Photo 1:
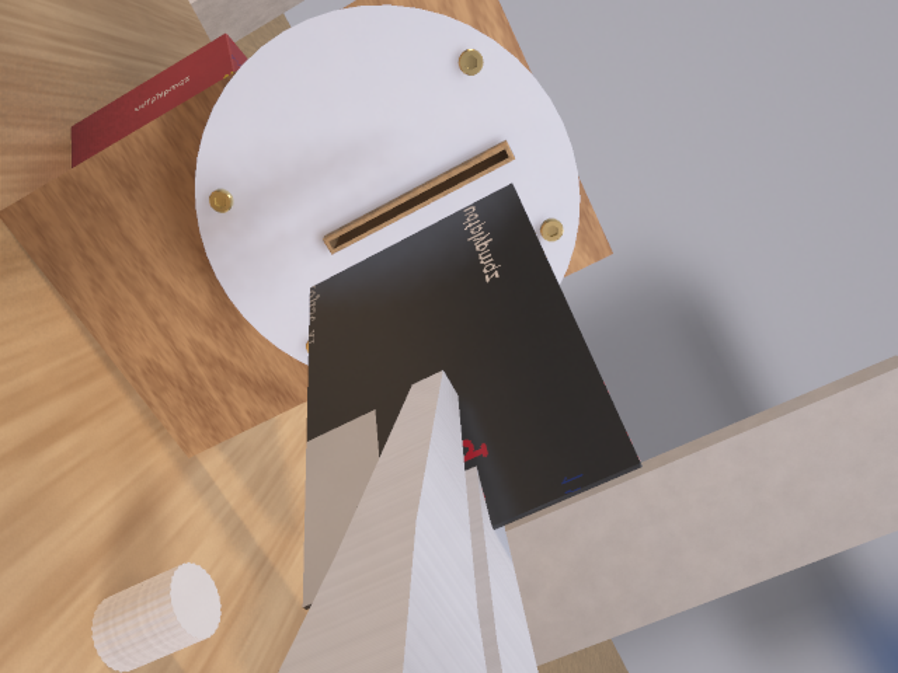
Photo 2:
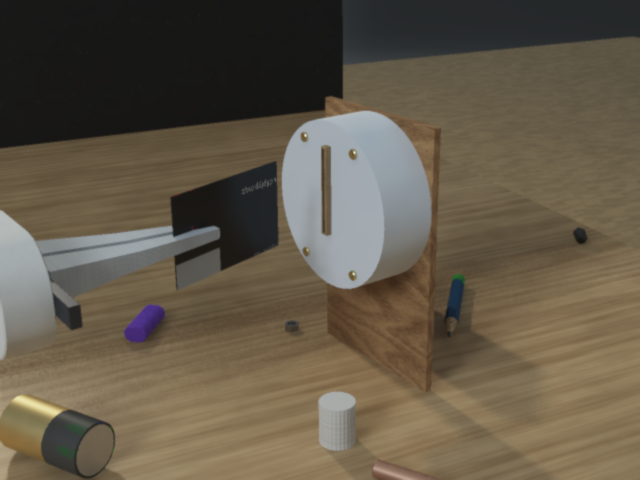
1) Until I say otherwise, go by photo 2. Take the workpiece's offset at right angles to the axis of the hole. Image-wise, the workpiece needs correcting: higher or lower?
Higher
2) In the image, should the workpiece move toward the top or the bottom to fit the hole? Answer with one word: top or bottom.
top
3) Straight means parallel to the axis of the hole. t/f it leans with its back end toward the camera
true
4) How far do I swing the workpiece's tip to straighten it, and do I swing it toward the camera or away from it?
15.2°, toward the camera
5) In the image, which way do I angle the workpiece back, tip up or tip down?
Tip down
